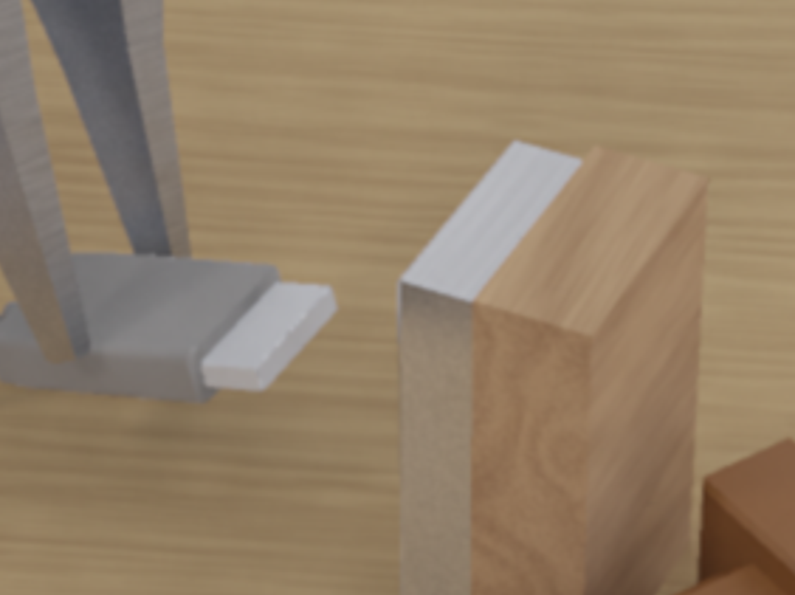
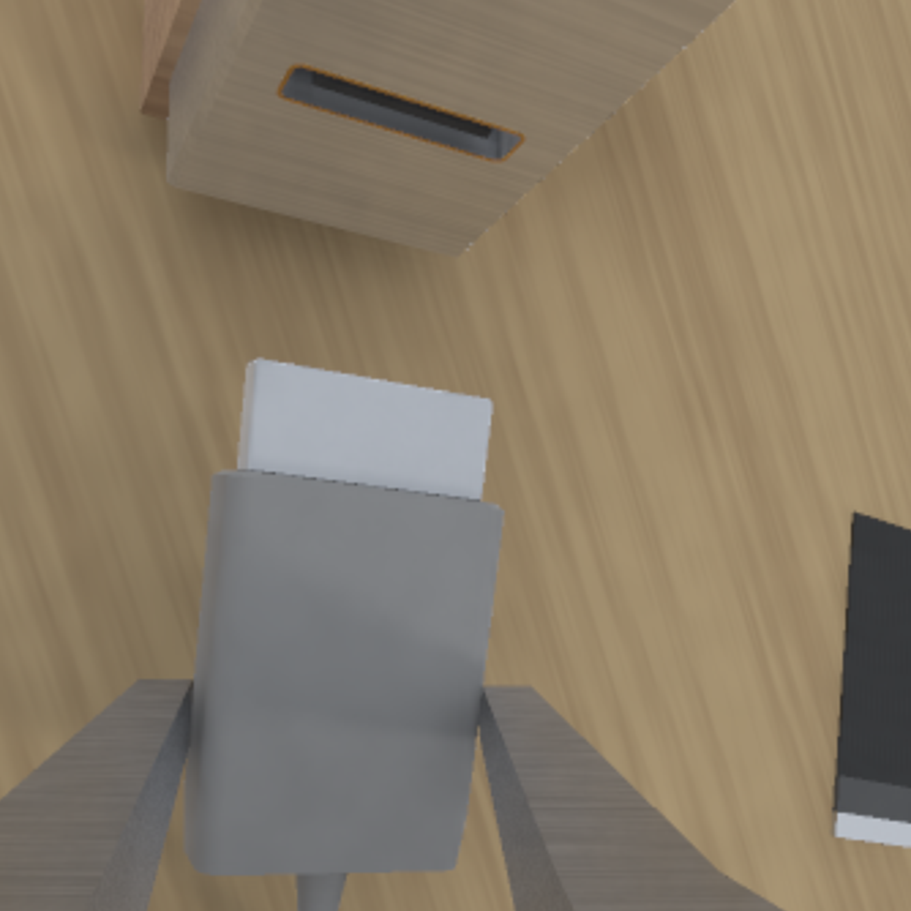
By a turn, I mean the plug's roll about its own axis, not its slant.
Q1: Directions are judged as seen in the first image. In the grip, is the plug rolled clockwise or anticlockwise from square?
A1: anticlockwise

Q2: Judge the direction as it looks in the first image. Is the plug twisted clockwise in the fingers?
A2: no

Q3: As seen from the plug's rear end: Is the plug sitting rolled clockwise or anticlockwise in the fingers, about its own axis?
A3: clockwise

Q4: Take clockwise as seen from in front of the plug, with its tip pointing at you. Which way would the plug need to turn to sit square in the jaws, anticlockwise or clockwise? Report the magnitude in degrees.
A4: clockwise, 18 degrees
